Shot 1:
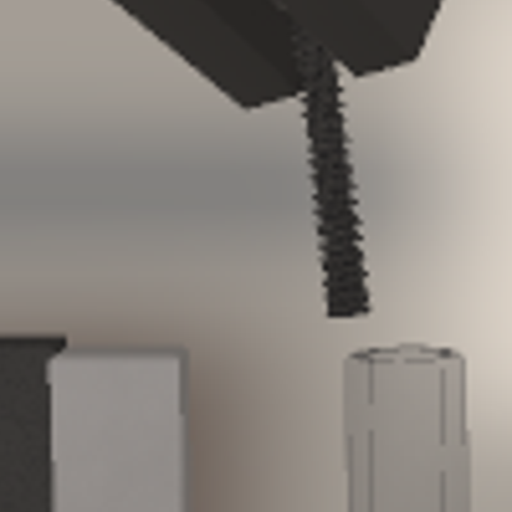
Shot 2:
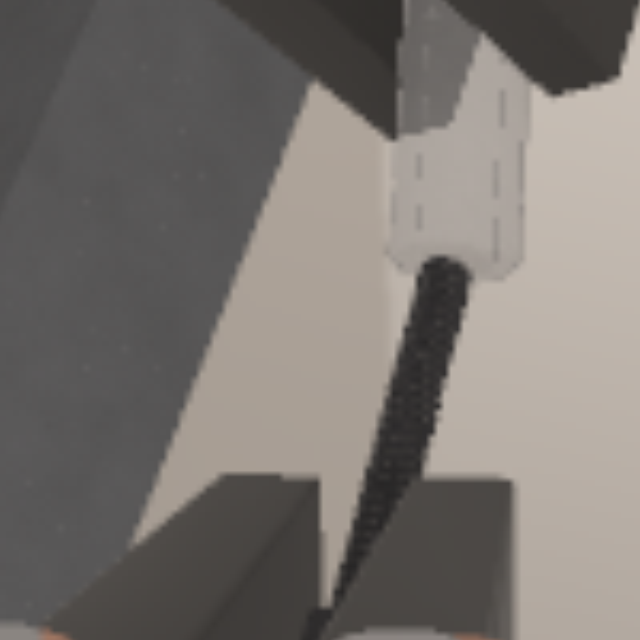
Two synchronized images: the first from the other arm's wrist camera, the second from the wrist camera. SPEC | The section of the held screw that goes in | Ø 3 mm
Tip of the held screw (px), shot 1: x=349, y=314
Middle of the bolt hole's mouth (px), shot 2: x=454, y=263
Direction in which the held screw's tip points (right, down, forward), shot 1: [0.10, 0.98, 0.16]

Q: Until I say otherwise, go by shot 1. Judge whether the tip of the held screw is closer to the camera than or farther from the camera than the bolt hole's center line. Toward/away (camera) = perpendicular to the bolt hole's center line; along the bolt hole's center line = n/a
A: Closer
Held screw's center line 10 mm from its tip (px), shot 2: x=407, y=423
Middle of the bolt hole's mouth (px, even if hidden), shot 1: x=405, y=354
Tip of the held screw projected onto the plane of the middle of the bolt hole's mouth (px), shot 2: x=448, y=234

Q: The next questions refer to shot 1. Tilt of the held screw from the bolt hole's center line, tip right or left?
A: Right

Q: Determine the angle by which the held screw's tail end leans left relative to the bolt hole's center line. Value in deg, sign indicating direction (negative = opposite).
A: 5.7

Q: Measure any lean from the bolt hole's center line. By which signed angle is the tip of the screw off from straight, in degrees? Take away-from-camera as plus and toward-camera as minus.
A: +16.3°

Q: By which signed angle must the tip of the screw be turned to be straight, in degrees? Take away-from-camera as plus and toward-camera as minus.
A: -16.3°
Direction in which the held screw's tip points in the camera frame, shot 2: [0.15, -0.80, 0.58]
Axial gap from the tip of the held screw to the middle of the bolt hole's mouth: 2.1 mm
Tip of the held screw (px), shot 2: x=446, y=270
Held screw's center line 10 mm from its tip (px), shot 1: x=328, y=151
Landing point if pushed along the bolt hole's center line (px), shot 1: x=350, y=348
